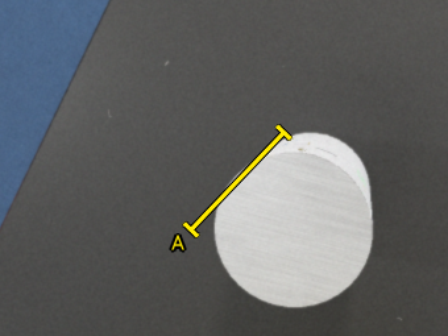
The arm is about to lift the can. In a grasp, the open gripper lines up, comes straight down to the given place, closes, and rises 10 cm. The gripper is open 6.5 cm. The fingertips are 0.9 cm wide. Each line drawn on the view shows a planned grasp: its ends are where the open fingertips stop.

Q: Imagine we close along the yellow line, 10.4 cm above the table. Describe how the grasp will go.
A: It slips out as the fingers close.
